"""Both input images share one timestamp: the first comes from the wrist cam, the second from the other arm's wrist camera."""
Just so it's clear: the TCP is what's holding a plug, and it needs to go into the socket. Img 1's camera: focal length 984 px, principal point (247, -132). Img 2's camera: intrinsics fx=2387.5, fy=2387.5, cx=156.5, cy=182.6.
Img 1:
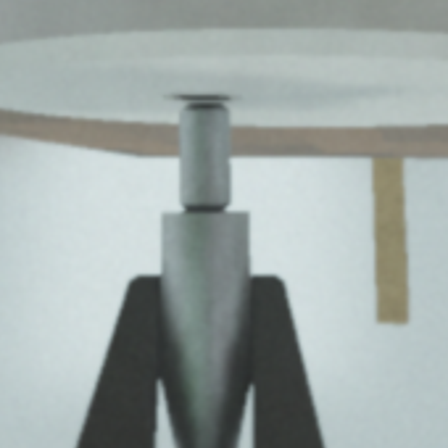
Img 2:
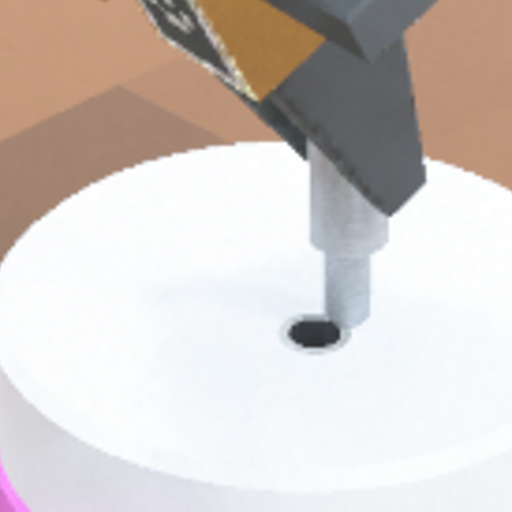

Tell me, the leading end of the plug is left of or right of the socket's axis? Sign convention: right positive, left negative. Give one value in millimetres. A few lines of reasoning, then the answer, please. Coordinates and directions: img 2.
Tip at (346, 318), socket at (314, 333)
Gap along the axis ≈ 0.2 mm
Pushed straight in, it lands at (346, 320)
Its miss has a component of 31.8 px right
Scale that way ≈ 8.62 px/mm
Offset = 31.8 / 8.62 = 3.7 mm
So: 3.7
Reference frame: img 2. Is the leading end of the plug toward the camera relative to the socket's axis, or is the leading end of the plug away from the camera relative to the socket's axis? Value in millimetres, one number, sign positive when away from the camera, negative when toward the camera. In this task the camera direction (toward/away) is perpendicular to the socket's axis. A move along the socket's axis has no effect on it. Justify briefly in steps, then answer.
Img 2: tip at (346, 318), socket at (314, 333)
Img 1: tip at (204, 103), socket at (202, 97)
Let g be the gap along the axis, d the offset away from img 2's camera, and s the offset to the right in img 2
s ≈ 3.7 mm
In img 2 it looks 1.8 mm out along the axis: 0.83 g + 0.56 d = 1.8
In img 1 it looks 0.3 mm across the axis (right is positive): 0.82 d - 0.58 s = 0.3
Solving: g = 0.2 mm, d = 3.0 mm
So: 3.0
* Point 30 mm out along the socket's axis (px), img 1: (194, 425)
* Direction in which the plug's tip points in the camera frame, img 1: [-0.02, -0.95, 0.30]
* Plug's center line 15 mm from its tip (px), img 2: (348, 206)
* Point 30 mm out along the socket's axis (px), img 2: (318, 106)
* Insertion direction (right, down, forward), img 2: [0.02, 0.86, 0.51]
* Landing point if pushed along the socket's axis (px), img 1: (204, 101)
